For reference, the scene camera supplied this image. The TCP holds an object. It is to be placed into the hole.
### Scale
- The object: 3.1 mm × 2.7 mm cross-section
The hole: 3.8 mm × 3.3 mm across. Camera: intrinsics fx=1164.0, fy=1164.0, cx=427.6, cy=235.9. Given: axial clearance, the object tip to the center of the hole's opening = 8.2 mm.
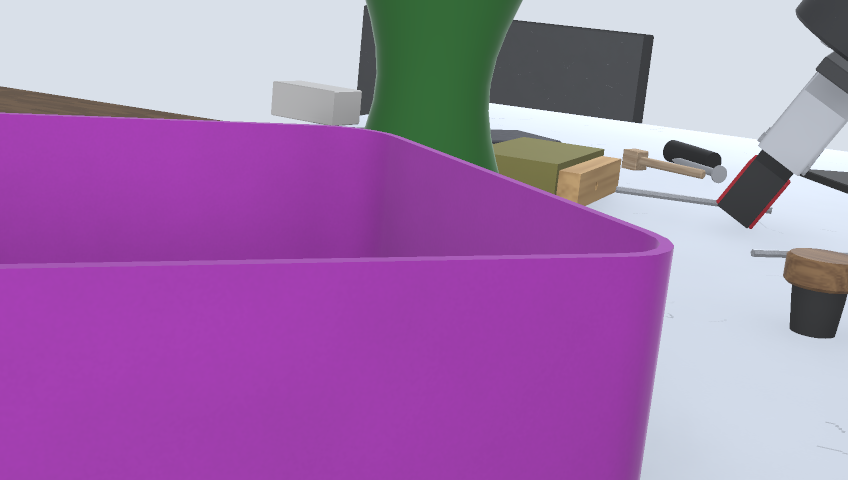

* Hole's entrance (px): (596, 186)
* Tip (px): (616, 189)
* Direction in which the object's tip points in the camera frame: [-0.96, -0.15, 0.25]
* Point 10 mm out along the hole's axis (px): (618, 189)
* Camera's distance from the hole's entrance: 51.5 cm
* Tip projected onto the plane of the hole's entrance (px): (598, 186)
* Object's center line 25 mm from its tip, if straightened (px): (672, 198)

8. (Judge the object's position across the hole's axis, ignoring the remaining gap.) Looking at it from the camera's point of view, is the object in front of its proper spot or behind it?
behind

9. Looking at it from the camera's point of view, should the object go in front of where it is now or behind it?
front

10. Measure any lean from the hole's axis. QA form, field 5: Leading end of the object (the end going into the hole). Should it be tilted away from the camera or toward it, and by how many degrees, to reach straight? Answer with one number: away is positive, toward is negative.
8°

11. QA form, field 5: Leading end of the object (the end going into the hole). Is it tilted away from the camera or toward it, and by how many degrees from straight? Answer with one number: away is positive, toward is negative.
-8°

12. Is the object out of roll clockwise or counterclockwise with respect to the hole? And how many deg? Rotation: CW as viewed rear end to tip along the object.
Hard to tell from this view: somewhere between 31 degrees clockwise and 34 degrees counterclockwise. A closer look or another angle would help.

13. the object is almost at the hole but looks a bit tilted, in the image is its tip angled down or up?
its tip is angled down.

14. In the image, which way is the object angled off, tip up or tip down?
Tip down
